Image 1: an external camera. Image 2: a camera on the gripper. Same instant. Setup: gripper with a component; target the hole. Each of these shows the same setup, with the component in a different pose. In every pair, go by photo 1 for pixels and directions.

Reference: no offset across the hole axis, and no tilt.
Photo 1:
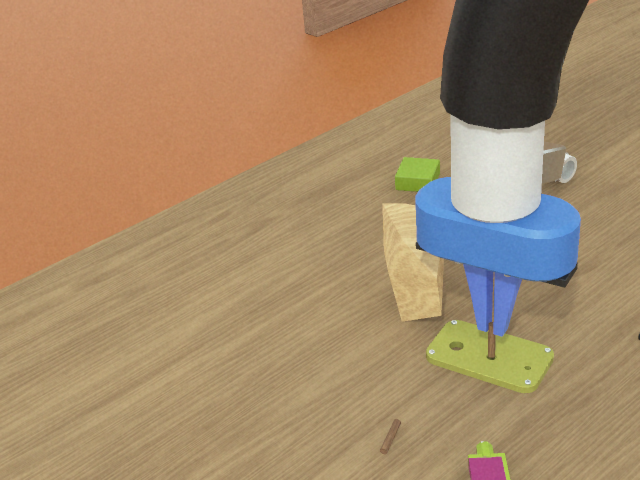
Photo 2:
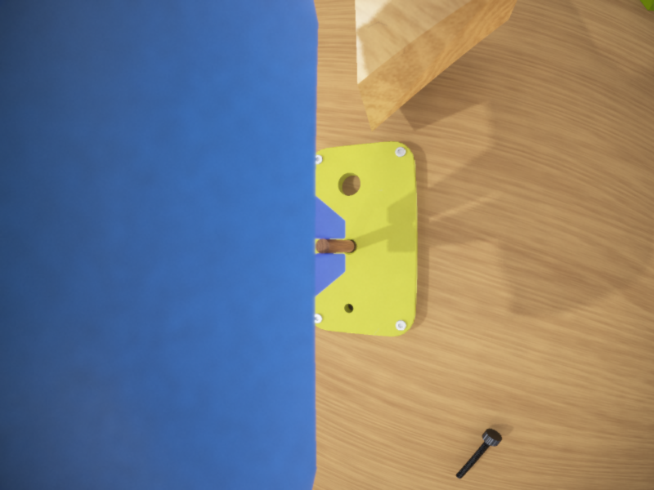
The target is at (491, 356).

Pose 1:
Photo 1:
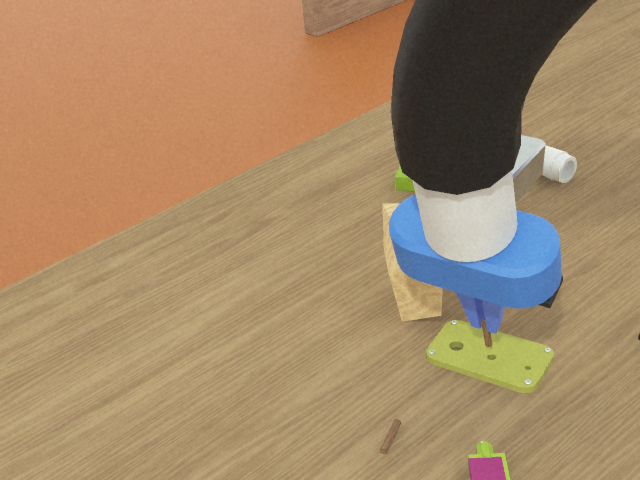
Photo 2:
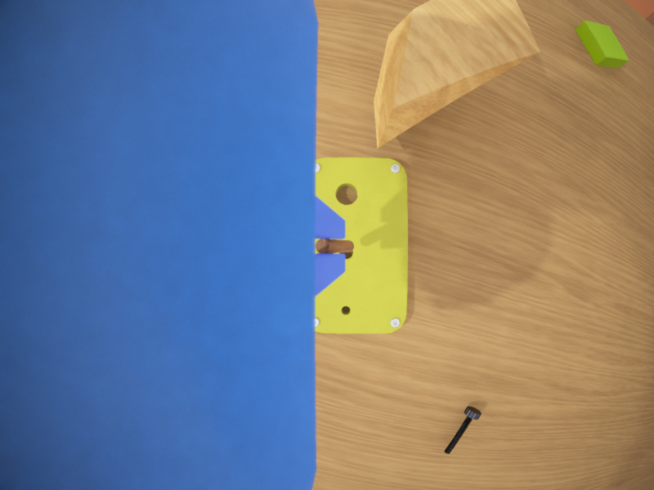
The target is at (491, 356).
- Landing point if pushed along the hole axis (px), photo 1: (488, 354)
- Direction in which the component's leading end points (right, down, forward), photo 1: [0.23, 0.63, 0.74]

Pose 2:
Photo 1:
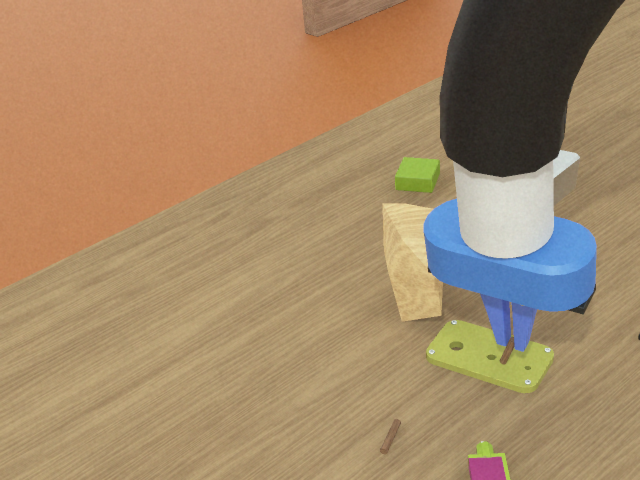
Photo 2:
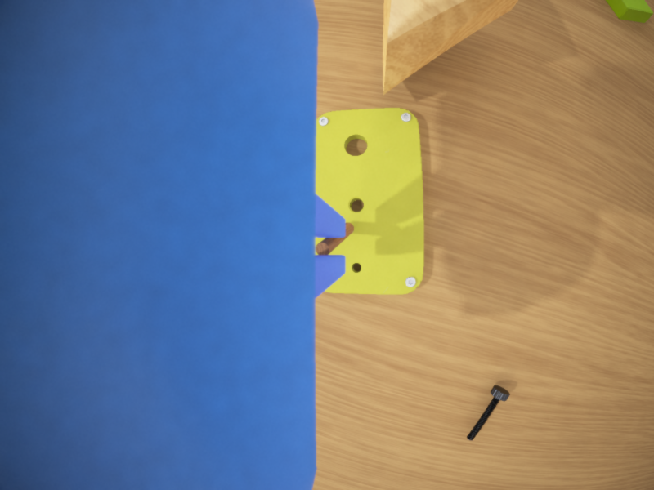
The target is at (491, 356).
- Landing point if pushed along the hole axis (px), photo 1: (503, 363)
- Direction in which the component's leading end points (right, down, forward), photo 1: [-0.09, 0.62, 0.78]

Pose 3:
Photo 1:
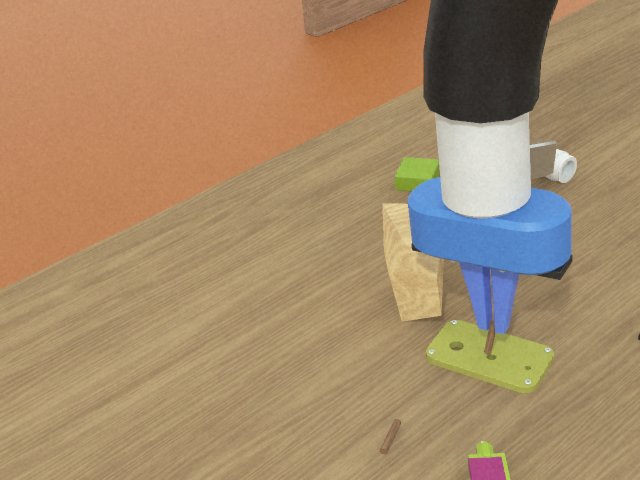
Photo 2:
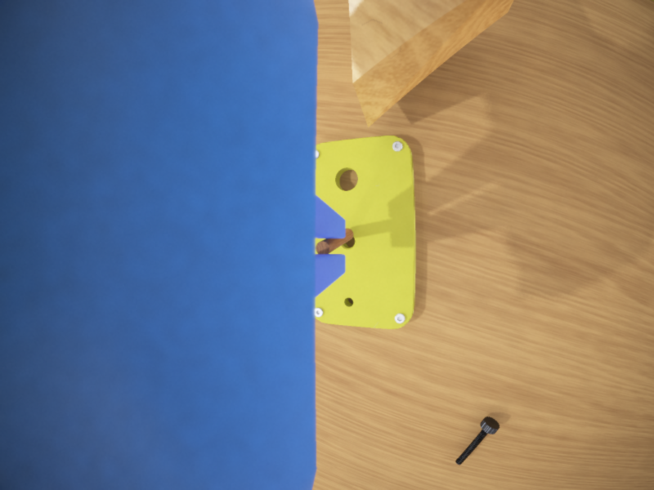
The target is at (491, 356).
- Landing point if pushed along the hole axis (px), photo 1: (487, 354)
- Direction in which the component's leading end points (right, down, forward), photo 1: [-0.04, 0.79, 0.61]
